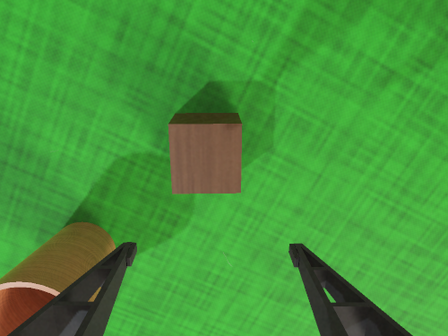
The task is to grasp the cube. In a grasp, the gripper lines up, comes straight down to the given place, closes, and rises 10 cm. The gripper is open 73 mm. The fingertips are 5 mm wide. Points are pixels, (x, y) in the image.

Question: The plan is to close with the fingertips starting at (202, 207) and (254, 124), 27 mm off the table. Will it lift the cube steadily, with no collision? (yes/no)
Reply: no
